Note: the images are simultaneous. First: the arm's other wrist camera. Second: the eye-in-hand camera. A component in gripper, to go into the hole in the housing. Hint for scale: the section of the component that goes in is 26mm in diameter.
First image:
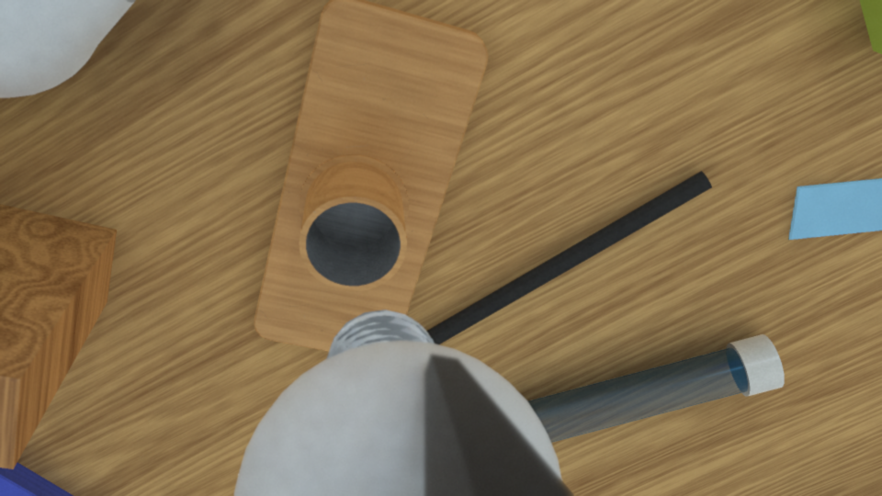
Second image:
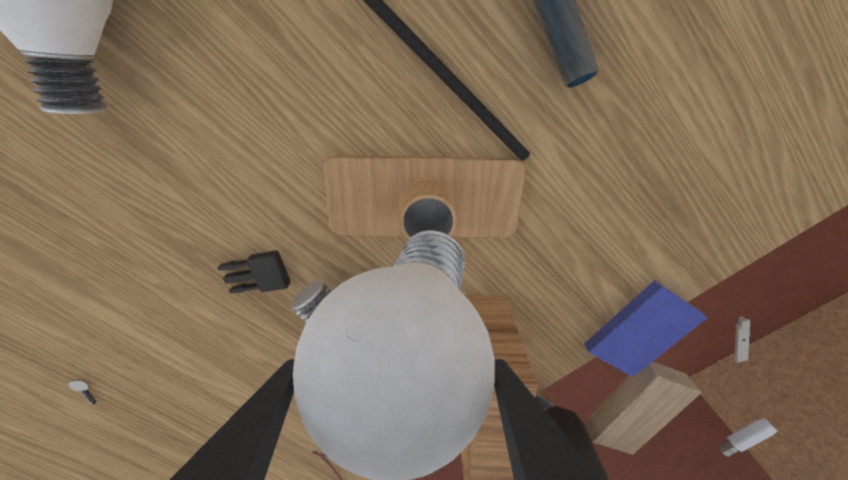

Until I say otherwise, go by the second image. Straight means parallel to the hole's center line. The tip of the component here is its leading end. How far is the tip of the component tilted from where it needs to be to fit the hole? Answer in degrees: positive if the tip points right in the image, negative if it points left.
+13°
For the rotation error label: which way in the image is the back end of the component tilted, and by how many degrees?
Left, 13°
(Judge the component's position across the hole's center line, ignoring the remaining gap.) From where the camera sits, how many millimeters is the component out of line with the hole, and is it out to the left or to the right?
1.5 mm, to the right
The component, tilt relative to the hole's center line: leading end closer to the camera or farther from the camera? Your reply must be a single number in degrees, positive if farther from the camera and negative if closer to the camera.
0
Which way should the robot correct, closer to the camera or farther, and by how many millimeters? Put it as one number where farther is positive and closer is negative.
+7.5 mm
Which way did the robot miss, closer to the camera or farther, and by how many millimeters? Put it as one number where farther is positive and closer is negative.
-7.5 mm
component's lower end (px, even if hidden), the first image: (382, 360)
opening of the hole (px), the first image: (353, 245)
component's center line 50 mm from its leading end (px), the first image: (397, 479)
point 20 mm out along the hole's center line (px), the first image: (352, 279)
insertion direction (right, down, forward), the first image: [-0.09, -0.46, 0.88]
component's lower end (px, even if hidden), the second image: (433, 257)
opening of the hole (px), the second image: (428, 221)
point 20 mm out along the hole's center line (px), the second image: (429, 237)
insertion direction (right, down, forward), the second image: [0.00, -0.44, 0.90]
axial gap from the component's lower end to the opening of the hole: 53.0 mm
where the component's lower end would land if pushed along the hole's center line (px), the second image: (429, 208)
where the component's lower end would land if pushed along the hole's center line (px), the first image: (378, 253)
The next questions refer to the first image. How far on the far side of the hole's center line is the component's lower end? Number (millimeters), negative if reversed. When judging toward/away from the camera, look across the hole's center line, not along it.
+2.6
